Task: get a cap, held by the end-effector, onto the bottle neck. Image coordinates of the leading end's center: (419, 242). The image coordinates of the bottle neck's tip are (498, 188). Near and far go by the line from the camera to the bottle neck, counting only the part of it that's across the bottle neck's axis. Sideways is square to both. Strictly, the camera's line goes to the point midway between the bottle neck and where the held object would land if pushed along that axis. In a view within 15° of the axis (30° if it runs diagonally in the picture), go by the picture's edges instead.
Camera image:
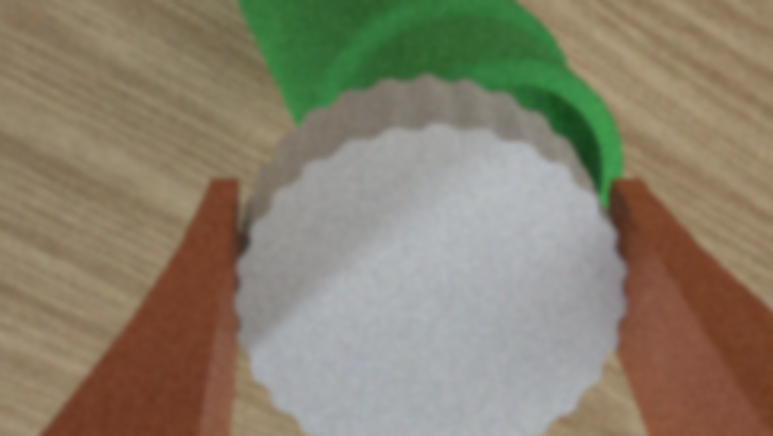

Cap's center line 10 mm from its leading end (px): (427, 290)
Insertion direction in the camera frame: [-0.20, -0.32, 0.93]

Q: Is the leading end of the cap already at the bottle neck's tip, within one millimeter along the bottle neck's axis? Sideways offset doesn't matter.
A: No
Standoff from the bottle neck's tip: 13.0 mm
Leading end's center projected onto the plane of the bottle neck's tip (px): (389, 191)

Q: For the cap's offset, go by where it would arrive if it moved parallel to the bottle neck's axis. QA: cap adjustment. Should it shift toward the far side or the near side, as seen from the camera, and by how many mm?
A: Far side, 8.2 mm

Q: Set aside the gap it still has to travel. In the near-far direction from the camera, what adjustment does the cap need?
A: Move it farther from the camera.

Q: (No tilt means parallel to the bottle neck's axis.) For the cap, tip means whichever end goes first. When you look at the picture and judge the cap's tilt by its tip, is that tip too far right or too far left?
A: The tip is too far right.

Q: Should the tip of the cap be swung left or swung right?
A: It should be swung left.
